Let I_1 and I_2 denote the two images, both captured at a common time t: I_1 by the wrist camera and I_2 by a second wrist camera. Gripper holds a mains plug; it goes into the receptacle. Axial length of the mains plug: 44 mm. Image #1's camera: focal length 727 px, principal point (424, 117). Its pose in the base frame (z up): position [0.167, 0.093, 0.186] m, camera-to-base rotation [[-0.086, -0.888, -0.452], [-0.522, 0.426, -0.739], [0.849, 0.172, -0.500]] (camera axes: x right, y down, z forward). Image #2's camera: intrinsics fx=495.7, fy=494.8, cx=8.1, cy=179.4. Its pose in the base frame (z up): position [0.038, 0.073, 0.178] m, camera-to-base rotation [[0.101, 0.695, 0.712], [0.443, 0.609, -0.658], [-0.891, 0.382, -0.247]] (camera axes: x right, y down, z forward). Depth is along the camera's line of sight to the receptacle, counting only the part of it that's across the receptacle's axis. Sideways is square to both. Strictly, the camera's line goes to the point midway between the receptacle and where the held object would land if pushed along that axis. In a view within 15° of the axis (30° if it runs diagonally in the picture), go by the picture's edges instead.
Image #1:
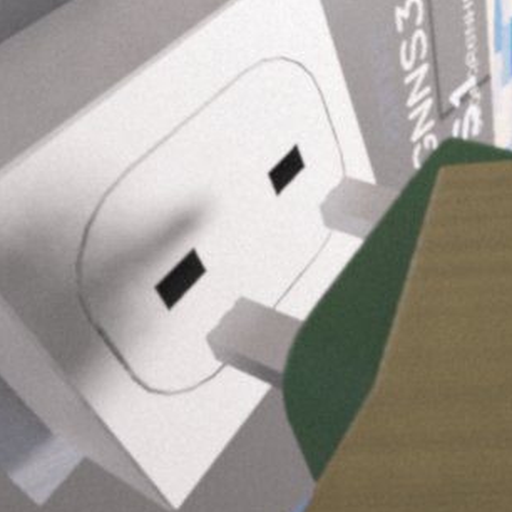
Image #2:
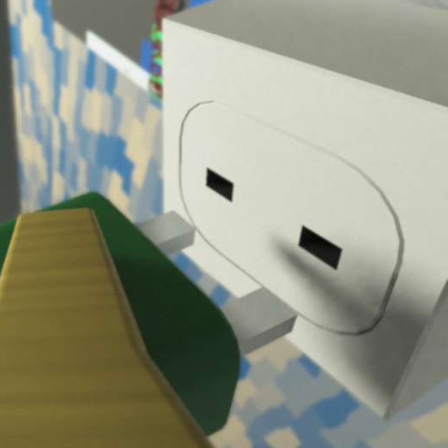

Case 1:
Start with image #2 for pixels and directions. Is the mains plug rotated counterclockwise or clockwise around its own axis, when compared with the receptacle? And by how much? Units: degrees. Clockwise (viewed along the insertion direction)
Clockwise, 1.5°
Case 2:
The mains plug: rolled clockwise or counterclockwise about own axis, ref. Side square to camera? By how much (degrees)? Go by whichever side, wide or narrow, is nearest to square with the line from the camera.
Counterclockwise, 34.5°
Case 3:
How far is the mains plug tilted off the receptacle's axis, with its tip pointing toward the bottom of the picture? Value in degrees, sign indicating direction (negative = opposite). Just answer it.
3.9
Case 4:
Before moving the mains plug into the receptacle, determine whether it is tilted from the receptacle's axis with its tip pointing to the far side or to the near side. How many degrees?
Far side, 1.9°
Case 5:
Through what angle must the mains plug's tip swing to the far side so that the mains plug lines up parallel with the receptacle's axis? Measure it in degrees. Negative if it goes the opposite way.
-1.9
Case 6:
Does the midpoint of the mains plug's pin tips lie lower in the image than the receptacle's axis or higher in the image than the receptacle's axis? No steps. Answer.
Lower
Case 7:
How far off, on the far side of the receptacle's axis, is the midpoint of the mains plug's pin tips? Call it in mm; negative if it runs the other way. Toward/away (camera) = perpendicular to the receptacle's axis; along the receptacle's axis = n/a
-1
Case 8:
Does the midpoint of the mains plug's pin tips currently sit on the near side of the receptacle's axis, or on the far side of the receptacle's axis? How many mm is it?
Near side, 1 mm
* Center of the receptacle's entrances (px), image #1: (237, 220)
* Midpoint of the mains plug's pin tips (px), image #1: (282, 257)
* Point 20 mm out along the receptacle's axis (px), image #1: (353, 259)
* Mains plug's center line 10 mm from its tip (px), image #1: (349, 281)
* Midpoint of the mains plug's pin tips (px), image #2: (228, 262)
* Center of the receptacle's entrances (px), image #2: (264, 212)
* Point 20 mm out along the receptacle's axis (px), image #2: (175, 259)
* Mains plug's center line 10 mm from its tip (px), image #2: (179, 284)
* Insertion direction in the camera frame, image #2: [0.89, -0.38, 0.25]
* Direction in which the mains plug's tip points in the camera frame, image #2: [0.92, -0.31, 0.26]
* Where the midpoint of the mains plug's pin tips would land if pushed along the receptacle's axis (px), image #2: (282, 233)
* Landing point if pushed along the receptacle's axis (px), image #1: (212, 232)
